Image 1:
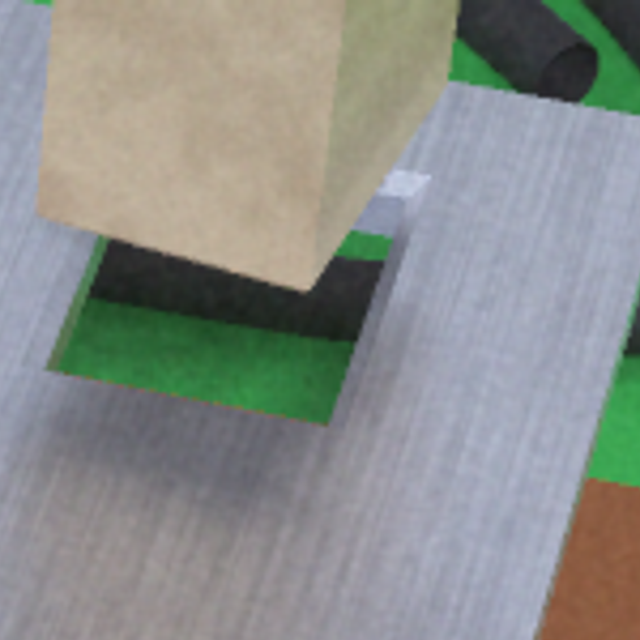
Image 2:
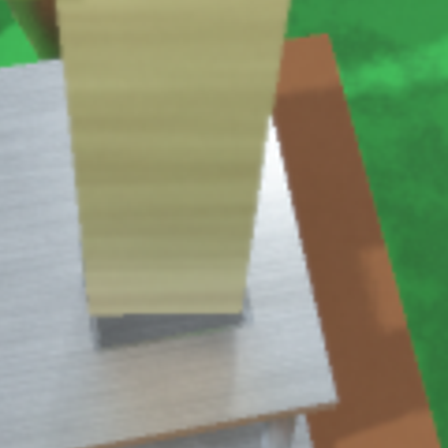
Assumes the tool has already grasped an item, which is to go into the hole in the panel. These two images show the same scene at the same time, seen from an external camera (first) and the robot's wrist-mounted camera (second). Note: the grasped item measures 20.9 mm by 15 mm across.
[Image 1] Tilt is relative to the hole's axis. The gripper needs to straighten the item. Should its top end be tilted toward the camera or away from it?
toward

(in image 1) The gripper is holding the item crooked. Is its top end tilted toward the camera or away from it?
away

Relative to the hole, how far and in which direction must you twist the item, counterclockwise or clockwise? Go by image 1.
Twist it 9° counterclockwise.

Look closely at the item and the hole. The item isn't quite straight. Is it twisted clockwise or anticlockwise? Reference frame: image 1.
clockwise
